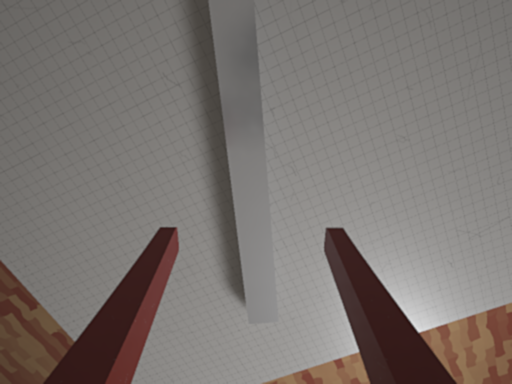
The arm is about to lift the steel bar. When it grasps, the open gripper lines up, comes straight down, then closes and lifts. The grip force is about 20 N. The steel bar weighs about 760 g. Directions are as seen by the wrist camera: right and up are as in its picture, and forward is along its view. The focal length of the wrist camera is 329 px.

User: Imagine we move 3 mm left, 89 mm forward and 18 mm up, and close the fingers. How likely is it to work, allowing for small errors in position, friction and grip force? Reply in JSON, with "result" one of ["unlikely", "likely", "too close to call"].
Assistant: {"result": "likely"}
